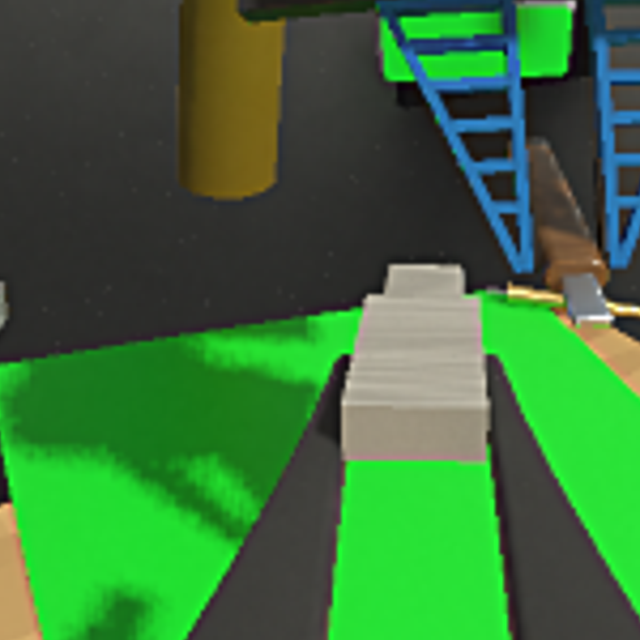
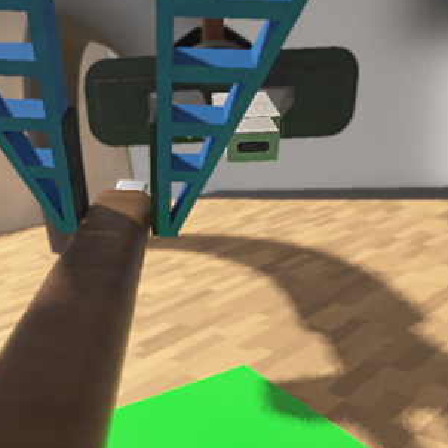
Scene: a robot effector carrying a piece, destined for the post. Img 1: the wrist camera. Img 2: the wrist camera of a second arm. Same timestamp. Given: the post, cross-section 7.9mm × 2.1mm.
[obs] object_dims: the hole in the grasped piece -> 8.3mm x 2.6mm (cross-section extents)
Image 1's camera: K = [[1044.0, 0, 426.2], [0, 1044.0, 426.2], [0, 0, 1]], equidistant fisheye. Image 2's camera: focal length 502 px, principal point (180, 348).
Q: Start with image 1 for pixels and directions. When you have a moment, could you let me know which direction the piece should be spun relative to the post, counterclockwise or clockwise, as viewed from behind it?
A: Counterclockwise
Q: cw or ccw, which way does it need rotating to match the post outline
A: ccw
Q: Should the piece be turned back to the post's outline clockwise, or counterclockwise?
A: counterclockwise
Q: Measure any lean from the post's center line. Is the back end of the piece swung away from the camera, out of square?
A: No
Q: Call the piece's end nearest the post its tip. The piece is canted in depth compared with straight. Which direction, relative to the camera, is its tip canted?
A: Away from the camera
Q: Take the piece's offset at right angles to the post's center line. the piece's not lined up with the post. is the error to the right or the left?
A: to the left
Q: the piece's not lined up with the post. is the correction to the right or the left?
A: to the right
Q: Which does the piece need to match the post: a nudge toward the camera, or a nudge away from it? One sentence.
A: It needs a nudge away from the camera.
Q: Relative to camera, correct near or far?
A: Far
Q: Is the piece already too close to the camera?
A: Yes
